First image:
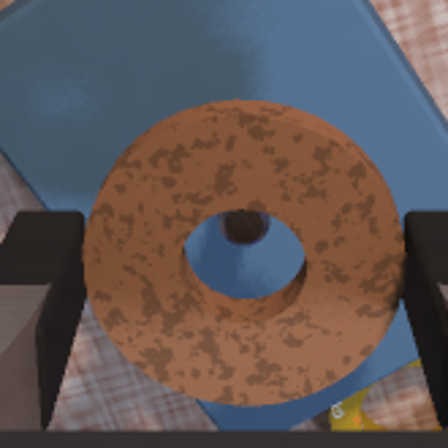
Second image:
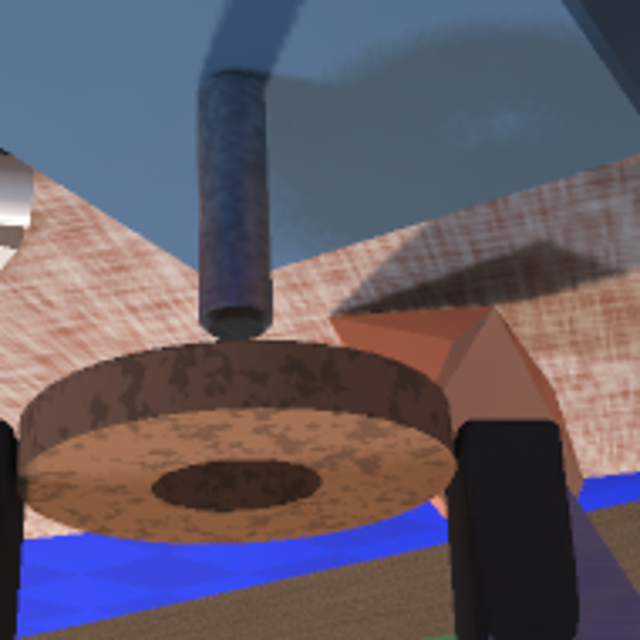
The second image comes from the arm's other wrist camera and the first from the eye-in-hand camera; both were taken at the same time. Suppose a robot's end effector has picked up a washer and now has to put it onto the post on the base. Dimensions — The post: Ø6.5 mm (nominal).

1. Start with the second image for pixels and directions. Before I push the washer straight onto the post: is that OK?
Yes. It's lined up and straight, so slide it straight on.
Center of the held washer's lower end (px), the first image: (245, 245)
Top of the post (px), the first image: (243, 225)
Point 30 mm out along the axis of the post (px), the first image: (237, 363)
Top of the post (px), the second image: (236, 329)
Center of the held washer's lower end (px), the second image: (234, 425)
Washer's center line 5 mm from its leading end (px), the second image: (237, 481)
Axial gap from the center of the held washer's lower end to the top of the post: 8.2 mm
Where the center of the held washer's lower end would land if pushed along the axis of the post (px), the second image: (232, 336)
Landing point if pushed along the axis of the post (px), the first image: (246, 214)
